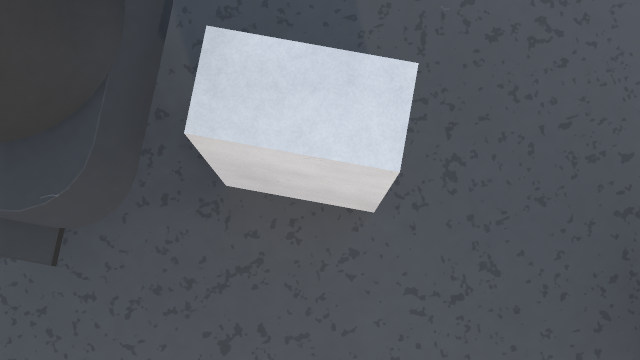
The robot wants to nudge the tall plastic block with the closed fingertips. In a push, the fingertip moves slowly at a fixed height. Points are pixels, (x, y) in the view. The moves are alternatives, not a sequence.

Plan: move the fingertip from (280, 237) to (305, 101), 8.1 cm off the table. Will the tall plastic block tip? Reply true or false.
true

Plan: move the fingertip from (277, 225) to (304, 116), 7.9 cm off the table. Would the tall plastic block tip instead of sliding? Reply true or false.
true
